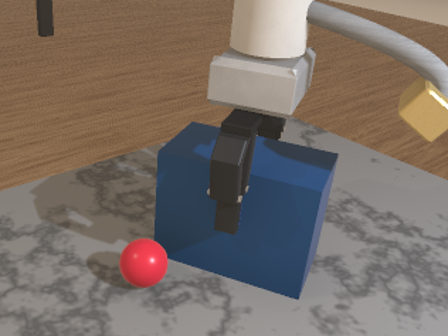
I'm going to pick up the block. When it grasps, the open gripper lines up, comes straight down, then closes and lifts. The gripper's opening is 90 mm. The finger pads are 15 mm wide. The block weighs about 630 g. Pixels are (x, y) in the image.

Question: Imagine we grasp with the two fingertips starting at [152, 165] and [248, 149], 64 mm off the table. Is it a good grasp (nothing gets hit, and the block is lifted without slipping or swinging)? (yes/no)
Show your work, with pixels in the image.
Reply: Way in: clear.
The fingers overlap it by 27 mm from their tips.
They meet a corner or a slope.
That's too steep for friction to hold.
Answer: no
